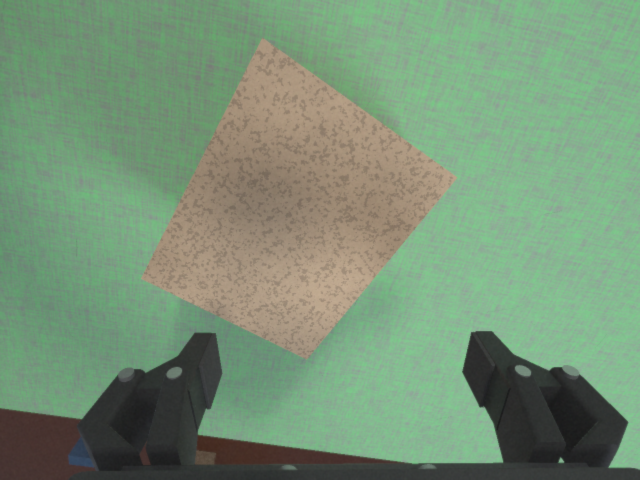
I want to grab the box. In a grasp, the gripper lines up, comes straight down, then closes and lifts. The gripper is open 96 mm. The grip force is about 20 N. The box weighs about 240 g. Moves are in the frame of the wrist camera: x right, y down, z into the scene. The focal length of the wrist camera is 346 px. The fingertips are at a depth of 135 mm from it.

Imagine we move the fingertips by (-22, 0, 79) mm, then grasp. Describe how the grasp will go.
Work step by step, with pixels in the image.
Open fingertips: (221, 312) and (376, 311)
Their height above the table: 52 mm
Way in: clear.
The fingers overlap it by 32 mm from their tips.
They meet a corner or a slope.
That's too steep for friction to hold.
Answer: It slips out as the fingers close.
